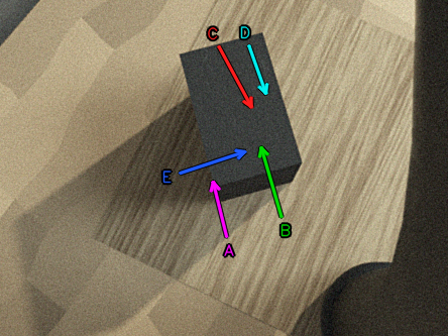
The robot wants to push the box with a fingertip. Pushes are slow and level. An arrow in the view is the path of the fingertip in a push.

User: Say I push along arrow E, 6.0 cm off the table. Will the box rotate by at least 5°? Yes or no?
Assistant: Yes
